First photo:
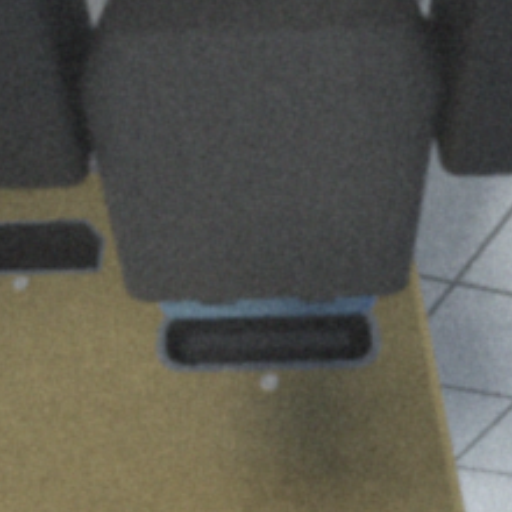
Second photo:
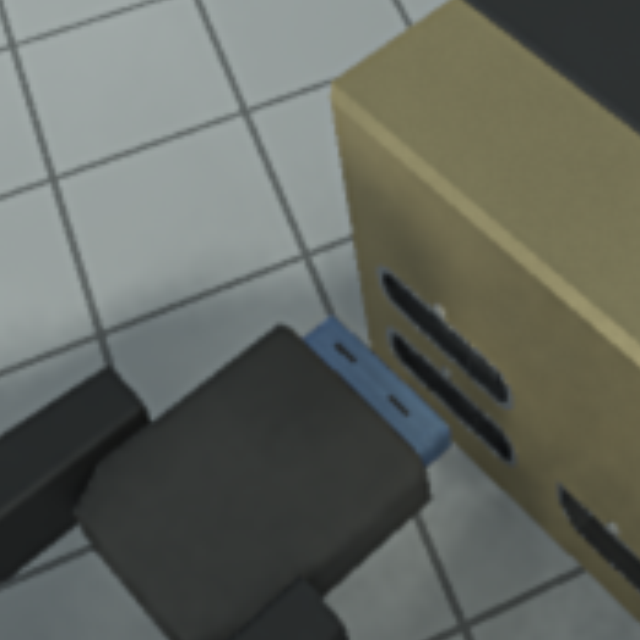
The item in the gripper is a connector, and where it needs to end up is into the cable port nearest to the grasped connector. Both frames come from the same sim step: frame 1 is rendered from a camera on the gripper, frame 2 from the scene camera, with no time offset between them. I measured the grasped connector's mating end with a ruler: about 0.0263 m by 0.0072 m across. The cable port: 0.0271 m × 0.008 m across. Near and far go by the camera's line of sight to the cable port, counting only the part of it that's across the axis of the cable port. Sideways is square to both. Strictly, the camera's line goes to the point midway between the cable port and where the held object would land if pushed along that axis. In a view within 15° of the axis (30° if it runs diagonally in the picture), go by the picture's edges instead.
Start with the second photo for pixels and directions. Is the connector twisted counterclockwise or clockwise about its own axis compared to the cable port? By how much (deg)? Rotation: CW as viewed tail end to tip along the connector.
0.0°

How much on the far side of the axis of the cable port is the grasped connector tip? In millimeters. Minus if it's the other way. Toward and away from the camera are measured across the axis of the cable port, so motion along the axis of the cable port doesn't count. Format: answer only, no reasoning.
0

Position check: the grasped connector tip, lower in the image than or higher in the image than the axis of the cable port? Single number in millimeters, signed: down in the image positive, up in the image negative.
0
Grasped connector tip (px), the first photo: (267, 292)
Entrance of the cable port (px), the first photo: (268, 336)
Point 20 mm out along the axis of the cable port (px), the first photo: (265, 236)
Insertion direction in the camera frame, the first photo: [0.03, 0.73, 0.68]
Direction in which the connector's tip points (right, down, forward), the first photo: [0.03, 0.73, 0.68]
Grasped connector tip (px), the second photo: (390, 379)
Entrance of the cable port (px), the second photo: (443, 336)
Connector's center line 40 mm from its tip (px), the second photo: (149, 580)
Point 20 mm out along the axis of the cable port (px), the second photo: (334, 427)
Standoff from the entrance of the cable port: 10 mm
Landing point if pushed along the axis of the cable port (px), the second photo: (443, 334)
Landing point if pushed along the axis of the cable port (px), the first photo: (268, 338)
